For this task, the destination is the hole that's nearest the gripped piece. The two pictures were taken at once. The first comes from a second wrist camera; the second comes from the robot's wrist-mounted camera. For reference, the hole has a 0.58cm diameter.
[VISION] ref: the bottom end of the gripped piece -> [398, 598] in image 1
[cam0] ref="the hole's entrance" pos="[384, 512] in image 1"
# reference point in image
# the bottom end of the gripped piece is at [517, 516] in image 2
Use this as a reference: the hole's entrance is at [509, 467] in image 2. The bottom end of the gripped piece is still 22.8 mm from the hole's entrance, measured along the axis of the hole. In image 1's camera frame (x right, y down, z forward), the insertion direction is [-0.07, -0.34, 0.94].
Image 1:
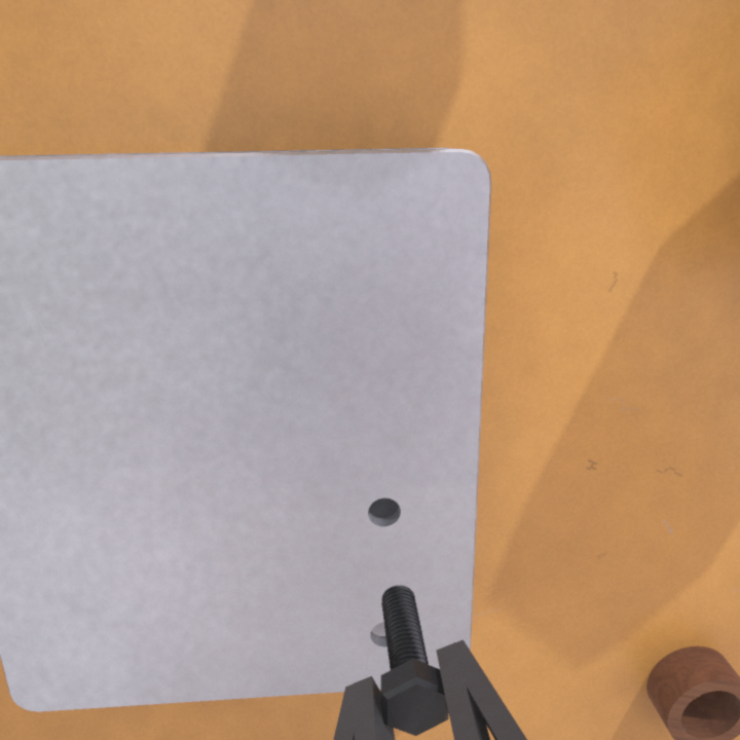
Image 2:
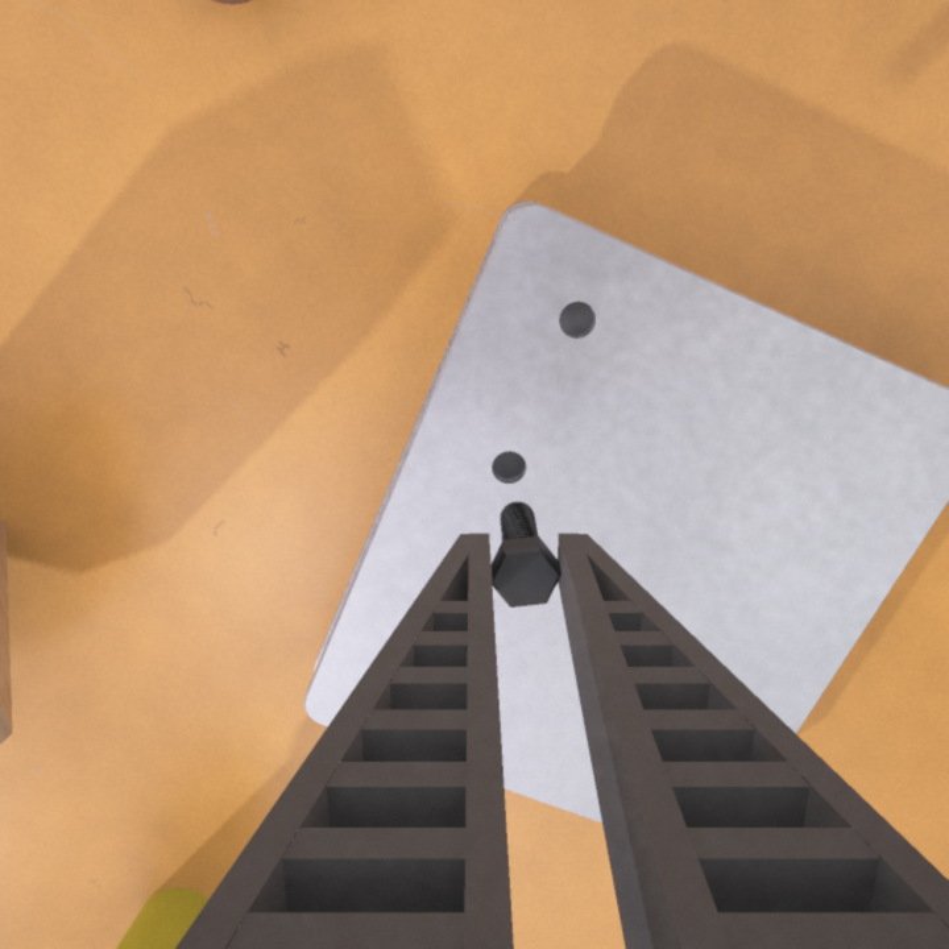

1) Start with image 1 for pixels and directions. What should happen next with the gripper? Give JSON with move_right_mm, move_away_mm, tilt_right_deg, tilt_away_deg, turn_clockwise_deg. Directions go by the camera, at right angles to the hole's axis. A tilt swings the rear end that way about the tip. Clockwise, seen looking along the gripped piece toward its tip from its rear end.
{"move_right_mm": 0.1, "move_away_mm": -0.3, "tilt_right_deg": 0, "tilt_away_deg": 0, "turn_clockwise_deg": 0}
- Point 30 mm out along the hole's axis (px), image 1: [404, 631]
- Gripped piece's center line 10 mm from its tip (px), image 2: [521, 545]
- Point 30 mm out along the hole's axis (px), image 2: [518, 538]
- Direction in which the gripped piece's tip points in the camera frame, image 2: [0.00, -0.33, 0.94]
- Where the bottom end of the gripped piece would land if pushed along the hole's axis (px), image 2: [510, 465]
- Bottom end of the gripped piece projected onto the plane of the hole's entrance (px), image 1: [383, 514]
